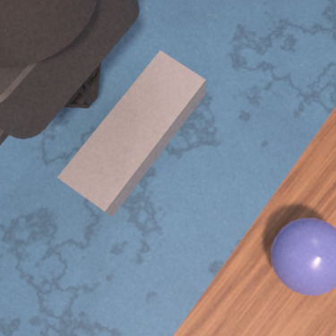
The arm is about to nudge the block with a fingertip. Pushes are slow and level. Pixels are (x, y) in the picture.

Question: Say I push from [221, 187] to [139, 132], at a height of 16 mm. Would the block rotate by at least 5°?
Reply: No
